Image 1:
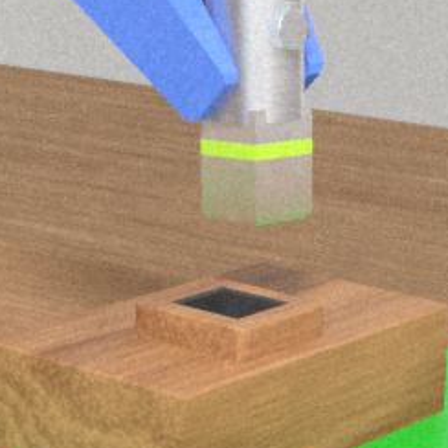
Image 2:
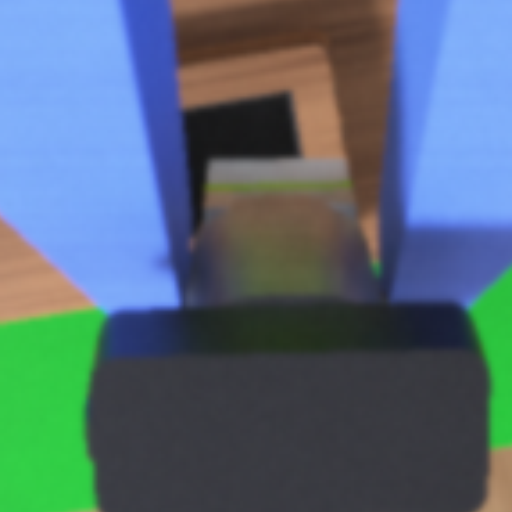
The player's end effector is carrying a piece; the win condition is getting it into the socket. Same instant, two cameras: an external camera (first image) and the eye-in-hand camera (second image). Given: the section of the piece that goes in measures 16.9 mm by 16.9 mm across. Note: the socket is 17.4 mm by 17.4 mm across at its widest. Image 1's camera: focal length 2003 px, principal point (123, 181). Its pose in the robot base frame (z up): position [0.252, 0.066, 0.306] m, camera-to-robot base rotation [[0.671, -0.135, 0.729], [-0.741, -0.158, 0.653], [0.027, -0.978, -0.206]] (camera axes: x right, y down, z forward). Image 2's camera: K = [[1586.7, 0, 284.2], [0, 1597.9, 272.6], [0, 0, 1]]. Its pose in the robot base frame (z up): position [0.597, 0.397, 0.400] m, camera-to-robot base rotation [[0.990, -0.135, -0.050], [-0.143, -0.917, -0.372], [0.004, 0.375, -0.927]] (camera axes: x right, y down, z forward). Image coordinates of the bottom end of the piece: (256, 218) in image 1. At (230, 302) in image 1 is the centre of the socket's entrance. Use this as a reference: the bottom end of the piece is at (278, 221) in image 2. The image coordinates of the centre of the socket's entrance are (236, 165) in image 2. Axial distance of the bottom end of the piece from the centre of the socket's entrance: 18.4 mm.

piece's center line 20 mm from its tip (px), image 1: (256, 126)
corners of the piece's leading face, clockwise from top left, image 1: (207, 218), (257, 211), (306, 217), (256, 225)
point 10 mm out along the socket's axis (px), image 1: (231, 257)
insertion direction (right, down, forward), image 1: [-0.03, 0.98, 0.21]
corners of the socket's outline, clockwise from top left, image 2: (162, 116), (288, 94), (309, 214), (187, 234)
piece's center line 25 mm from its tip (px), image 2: (281, 279)
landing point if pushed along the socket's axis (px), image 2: (277, 175)
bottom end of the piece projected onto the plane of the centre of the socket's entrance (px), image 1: (253, 299)
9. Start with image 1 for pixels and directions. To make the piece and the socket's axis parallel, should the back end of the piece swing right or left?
right
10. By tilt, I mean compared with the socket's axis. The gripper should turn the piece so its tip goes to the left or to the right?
So the tip goes to the left.
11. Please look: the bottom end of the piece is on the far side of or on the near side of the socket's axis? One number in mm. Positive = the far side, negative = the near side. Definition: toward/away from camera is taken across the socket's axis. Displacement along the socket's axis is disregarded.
3
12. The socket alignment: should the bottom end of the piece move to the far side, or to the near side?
near side
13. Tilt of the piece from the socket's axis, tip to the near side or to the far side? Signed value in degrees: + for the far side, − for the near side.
-4
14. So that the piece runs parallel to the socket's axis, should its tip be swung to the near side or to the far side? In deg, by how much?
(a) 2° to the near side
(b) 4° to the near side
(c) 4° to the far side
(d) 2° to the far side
c
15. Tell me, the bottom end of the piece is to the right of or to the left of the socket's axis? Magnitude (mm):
5 mm right
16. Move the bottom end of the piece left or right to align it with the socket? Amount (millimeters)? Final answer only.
5 mm left
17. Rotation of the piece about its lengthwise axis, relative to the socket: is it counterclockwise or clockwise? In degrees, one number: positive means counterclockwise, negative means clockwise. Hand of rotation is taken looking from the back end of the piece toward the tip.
-9
